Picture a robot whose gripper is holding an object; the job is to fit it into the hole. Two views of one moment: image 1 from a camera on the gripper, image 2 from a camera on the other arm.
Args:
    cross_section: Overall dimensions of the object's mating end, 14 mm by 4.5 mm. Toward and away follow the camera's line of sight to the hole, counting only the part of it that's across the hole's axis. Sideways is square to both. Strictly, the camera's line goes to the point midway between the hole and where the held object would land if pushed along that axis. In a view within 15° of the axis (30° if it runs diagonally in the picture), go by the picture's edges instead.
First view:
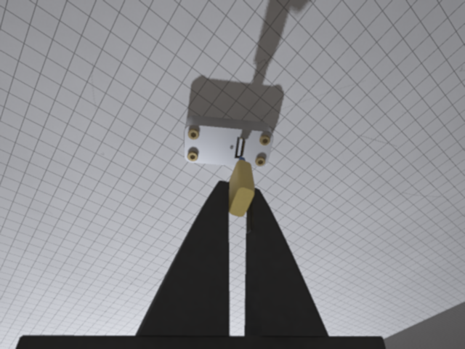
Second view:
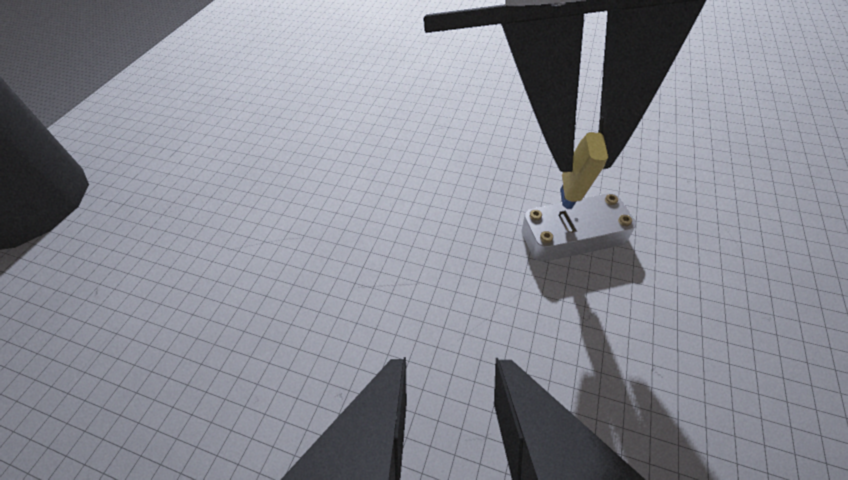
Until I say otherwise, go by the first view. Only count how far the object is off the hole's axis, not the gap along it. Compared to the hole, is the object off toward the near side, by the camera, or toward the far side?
Toward the far side, 7.1 mm.
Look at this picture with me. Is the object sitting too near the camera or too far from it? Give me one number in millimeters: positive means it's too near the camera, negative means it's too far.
-7.1 mm
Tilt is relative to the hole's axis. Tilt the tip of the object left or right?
Left
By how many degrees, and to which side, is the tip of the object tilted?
2° to the right
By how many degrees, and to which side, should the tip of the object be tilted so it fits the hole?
2° to the left
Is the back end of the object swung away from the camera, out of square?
No
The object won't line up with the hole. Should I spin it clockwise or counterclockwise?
Spin it 14° counterclockwise.
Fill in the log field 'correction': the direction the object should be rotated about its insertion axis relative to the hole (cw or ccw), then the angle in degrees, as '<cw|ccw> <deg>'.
ccw 14
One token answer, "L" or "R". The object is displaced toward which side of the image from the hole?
L
